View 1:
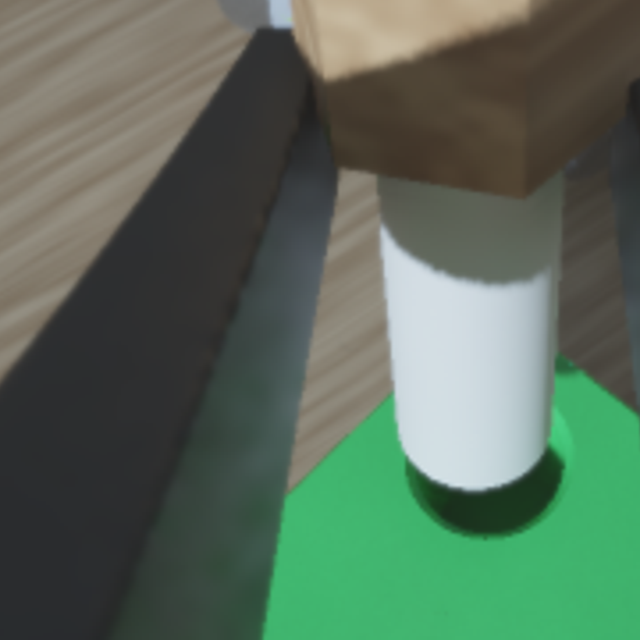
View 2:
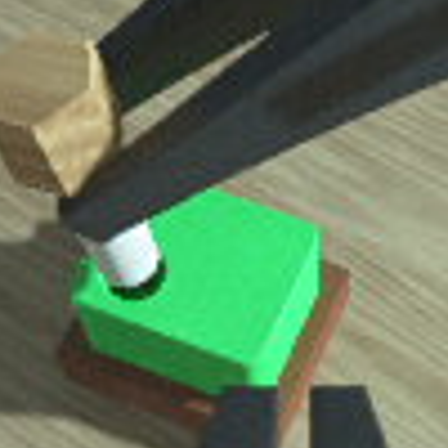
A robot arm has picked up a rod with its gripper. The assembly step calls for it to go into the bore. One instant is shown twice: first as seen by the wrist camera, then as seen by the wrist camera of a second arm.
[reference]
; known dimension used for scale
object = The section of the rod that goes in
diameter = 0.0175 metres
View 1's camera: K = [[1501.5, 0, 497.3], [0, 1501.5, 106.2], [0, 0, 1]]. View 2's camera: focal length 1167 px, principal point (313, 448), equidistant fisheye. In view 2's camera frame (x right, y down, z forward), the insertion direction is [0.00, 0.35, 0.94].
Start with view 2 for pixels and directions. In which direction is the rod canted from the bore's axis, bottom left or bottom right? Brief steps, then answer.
Bottom at (128, 260)
50 mm back along its center line: (75, 159)
If it were straight, that would be at (100, 159)
The difference has a component of 24.4 px left
At about 4.04 px/mm, that's 24.4 / 4.04 = 6.0 mm
Its top leans asin(6.0 / 50) = 7° that way, so its bottom points right
Answer: right
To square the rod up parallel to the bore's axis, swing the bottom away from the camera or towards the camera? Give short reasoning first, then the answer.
If it were straight, the rod would be seen about 31° from end-on
It's seen about 35° from end-on
Its top leans 35 - 31 = 4° away from the camera, so its bottom points towards the camera
Answer: away
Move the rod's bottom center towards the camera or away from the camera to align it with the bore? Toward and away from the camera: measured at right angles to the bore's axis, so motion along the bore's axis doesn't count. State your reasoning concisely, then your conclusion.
View 2: bottom at (128, 260), bore at (133, 271)
View 1: bottom at (475, 419), bore at (489, 457)
Let g be the gap along the axis, d the offset away from view 2's camera, and s the offset to the right in view 2
s ≈ -0.4 mm
In view 2 it looks 3.7 mm out along the axis: 0.51 g + 0.86 d = 3.7
In view 1 it looks -1.0 mm across the axis (right is positive): 0.98 d - 0.19 s = -1.0
Solving: g = 9.1 mm, d = -1.1 mm
Answer: away
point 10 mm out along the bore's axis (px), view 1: (483, 419)
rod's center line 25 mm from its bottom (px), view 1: (472, 284)
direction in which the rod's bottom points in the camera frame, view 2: [0.13, 0.37, 0.92]
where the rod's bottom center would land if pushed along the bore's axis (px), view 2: (132, 275)
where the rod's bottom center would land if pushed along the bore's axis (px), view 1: (480, 453)
